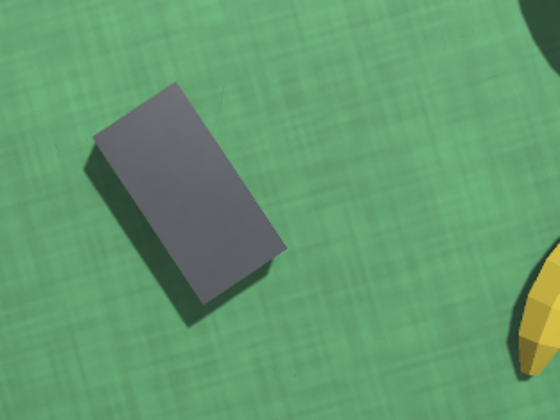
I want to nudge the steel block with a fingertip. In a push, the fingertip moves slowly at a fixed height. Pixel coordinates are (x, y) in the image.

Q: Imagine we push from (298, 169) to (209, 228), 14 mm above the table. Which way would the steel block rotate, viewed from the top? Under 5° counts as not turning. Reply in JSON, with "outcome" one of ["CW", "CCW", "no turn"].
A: {"outcome": "CW"}
